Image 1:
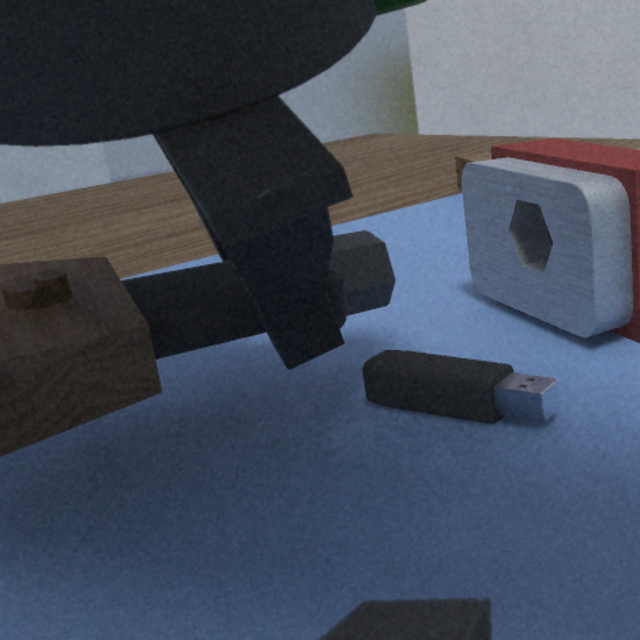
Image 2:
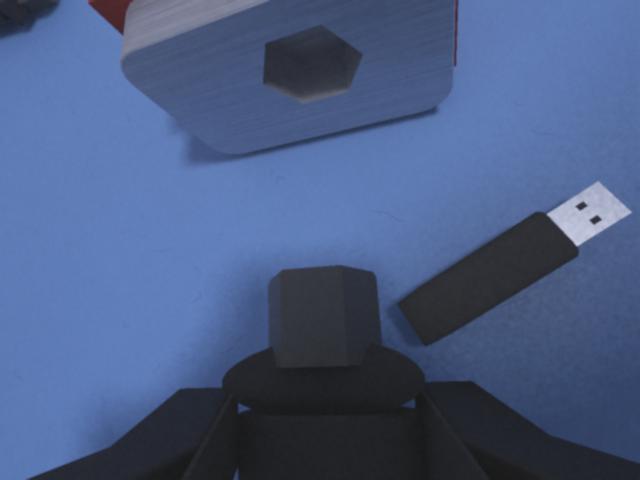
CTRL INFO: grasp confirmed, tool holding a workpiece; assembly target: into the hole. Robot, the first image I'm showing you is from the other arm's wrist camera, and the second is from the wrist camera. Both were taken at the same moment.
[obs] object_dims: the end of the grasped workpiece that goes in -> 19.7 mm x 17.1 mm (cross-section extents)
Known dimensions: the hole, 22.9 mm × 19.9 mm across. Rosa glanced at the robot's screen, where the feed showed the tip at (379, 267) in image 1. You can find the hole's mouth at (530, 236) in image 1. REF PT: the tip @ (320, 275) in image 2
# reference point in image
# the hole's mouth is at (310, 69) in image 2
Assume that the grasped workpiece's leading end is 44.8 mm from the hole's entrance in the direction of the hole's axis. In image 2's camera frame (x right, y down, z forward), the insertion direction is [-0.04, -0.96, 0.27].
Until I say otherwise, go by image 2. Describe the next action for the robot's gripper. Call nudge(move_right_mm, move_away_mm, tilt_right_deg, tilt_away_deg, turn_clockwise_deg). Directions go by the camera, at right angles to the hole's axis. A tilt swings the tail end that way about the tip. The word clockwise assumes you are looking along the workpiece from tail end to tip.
nudge(0.0, 0.3, 0, 0, -8)
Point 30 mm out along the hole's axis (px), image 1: (433, 256)
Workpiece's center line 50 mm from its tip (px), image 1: (149, 316)
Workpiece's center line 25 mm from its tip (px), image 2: (327, 429)
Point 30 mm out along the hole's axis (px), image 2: (316, 199)
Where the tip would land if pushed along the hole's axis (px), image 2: (310, 68)
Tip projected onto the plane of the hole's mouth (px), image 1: (530, 235)
